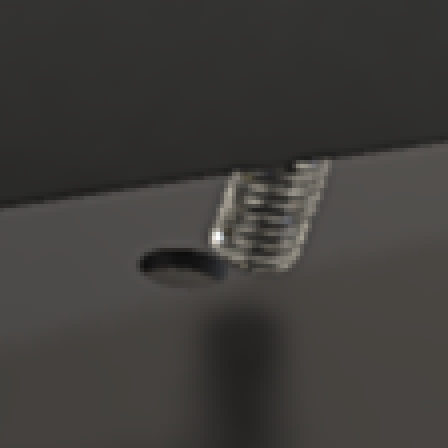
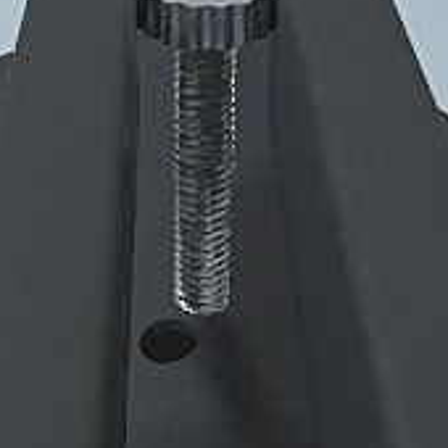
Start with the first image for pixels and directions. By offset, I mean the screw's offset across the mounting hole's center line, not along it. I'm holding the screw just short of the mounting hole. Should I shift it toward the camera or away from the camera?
I should shift it away from the camera.

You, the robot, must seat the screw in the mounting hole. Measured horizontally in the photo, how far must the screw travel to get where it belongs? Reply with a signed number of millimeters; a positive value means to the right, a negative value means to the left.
-4.5 mm

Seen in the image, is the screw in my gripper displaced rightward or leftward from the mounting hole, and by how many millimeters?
Rightward, 4.5 mm

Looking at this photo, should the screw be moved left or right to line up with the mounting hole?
It should be moved left.

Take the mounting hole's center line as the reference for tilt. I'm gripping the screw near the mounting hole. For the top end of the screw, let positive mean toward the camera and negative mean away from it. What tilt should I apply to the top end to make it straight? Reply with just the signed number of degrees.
-5

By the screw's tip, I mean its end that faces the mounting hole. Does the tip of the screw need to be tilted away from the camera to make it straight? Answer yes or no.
no

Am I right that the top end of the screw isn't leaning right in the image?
No
